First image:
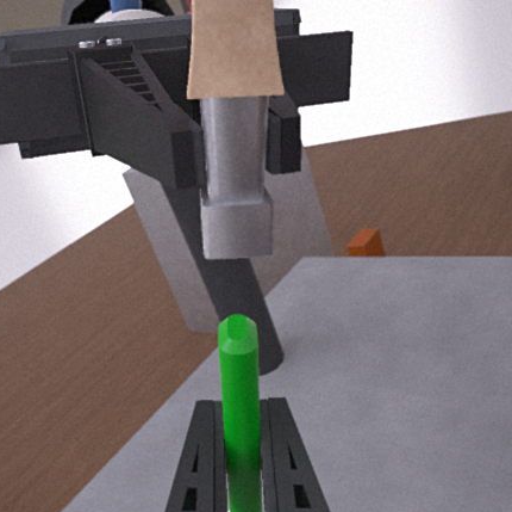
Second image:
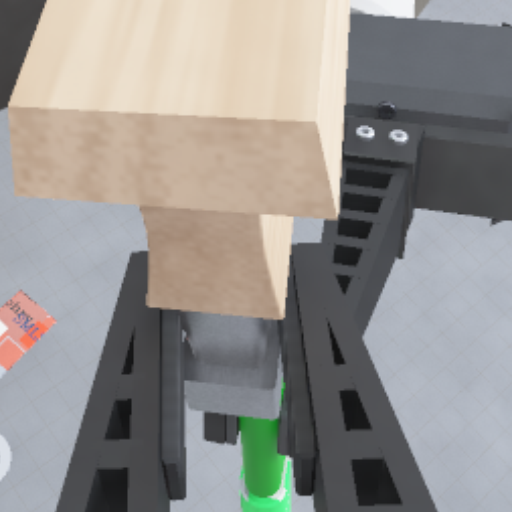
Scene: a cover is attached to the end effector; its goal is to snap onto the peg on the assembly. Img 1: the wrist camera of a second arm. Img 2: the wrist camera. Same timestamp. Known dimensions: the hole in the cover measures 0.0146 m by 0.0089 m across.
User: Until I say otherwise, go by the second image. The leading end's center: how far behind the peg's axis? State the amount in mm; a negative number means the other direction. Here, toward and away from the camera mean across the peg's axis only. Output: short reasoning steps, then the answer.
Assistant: The second image: leading end at (240, 352), peg at (259, 323)
The first image: leading end at (235, 242), peg at (237, 326)
Let g be the gap along the axis, d the offset away from the second image's camera, and s the offset to the right in the second image
s ≈ -3.3 mm
In the second image it looks -4.1 mm out along the axis: 0.51 g + 0.86 d + 0.02 s = -4.1
In the first image it looks 17.5 mm out along the axis: 0.85 g - 0.52 d - 0.12 s = 17.5
Solving: g = 12.7 mm, d = -12.2 mm
So: -12.2
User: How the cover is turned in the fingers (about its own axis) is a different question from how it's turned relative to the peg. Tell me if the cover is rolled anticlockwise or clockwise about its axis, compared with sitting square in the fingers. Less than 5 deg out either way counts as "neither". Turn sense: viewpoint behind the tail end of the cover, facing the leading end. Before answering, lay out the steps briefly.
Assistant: Across its leading end, its midline runs from (196, 347) to (284, 357)
Square in the fingers, that would run from (195, 355) to (284, 349)
So it's rolled about 11° clockwise
So: clockwise
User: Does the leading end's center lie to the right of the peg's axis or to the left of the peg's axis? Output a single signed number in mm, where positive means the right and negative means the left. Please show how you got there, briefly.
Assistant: Leading end at (240, 352), peg at (259, 323)
Gap along the axis ≈ 12.7 mm
Pushed straight on, it lands at (242, 392)
Its miss has a component of 20.2 px to the left
Scale that way ≈ 6.1 px/mm
Offset = 20.2 / 6.1 = 3.3 mm
So: -3.3
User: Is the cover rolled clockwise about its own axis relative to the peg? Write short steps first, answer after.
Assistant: Across its leading end, its midline runs from (196, 347) to (284, 357)
Matched to the peg, that would run from (196, 345) to (284, 360)
So it's rolled about 4° anticlockwise
So: no
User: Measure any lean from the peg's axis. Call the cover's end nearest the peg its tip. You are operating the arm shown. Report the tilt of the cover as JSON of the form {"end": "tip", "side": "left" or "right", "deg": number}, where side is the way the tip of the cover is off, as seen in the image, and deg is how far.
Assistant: {"end": "tip", "side": "right", "deg": 2}
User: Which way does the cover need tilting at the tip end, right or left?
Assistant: Left
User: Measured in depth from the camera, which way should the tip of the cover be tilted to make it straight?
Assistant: Toward the camera
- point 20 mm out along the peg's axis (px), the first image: (232, 233)
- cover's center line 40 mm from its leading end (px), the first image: (230, 29)
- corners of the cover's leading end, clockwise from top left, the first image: (201, 230), (261, 227), (274, 256), (204, 260)
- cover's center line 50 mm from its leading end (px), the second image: (206, 151)
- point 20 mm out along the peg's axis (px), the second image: (256, 255)
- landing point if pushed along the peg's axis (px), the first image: (237, 295)
